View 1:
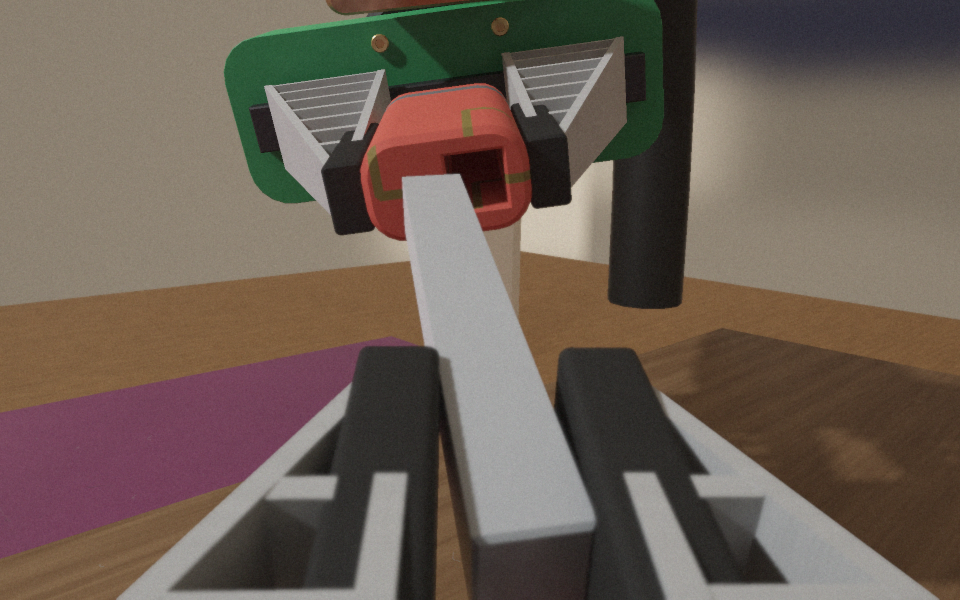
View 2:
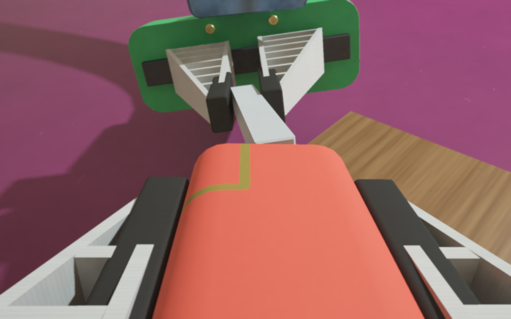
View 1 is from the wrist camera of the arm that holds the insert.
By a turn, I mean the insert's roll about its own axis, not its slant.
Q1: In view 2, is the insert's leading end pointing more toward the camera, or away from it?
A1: Toward
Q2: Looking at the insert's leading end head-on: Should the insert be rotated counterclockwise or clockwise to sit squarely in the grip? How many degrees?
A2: 2° counterclockwise
